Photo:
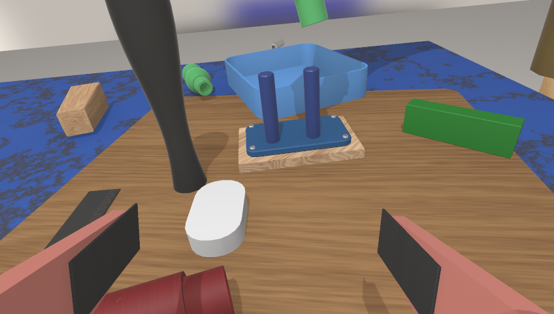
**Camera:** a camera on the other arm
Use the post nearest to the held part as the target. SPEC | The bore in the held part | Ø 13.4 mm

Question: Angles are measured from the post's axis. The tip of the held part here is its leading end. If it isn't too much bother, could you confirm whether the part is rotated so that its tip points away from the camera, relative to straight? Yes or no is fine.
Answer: No
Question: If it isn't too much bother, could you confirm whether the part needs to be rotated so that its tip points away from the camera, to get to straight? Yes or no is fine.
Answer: Yes
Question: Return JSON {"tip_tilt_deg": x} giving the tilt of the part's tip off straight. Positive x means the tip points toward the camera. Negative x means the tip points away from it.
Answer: {"tip_tilt_deg": 10}
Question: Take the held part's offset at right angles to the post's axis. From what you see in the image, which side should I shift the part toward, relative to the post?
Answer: The left
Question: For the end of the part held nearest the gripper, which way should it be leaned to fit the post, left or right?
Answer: right
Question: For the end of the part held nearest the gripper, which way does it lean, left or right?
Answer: left
